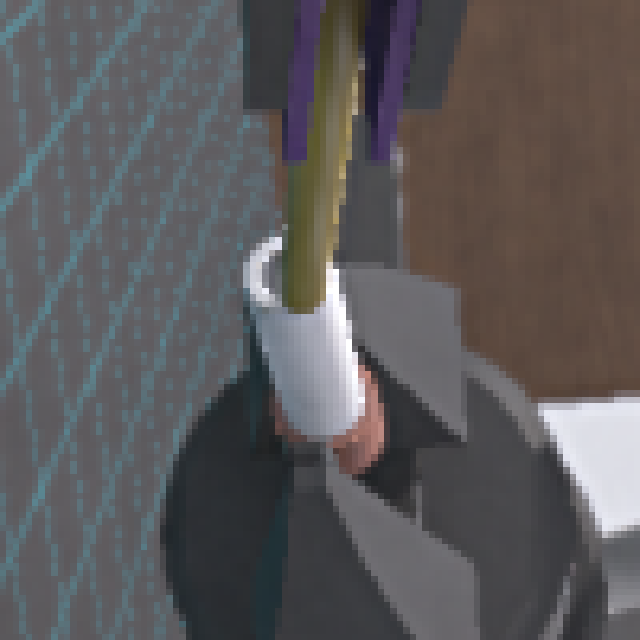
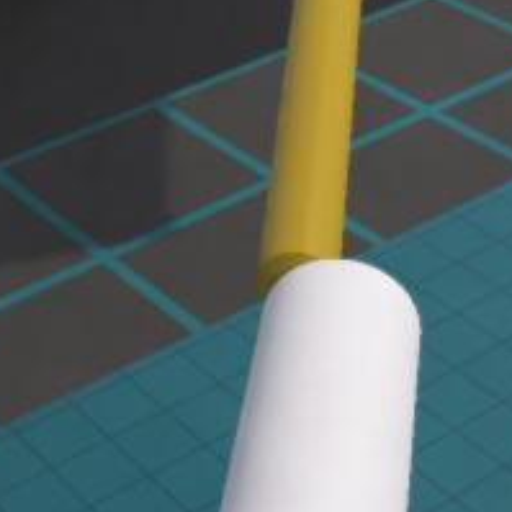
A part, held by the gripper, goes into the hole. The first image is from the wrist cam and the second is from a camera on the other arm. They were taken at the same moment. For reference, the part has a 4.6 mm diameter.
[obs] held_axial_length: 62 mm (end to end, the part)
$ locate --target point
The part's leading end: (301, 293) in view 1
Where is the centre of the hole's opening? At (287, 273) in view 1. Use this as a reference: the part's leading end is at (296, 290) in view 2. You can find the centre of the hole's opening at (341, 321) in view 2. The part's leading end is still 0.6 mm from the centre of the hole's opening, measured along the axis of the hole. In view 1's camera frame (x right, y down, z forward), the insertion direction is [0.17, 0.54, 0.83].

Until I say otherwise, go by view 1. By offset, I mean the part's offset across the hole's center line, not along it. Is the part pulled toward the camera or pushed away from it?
pulled
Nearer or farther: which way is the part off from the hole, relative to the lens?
Nearer
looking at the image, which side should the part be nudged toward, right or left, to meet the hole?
left
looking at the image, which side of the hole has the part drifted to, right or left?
right
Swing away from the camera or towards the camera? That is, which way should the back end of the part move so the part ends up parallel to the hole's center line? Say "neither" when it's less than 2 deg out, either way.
Away
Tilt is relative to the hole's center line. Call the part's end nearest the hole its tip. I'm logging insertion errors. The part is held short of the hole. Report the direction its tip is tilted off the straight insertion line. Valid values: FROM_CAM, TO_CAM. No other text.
FROM_CAM
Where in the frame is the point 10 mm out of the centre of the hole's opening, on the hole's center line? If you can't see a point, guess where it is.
(273, 223)
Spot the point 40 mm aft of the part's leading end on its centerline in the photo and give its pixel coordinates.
(328, 71)
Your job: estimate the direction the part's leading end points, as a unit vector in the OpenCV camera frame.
[0.00, 0.52, 0.86]
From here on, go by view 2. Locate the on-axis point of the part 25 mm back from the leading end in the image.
(324, 25)
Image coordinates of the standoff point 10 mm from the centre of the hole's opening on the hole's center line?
(355, 221)
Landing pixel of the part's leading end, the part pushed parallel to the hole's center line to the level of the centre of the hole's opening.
(295, 297)
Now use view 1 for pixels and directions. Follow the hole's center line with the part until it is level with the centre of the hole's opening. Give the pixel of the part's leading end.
(302, 296)
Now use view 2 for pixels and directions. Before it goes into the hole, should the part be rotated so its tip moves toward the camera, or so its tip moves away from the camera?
It should be rotated so its tip moves toward the camera.
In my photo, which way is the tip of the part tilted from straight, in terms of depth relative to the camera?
Away from the camera
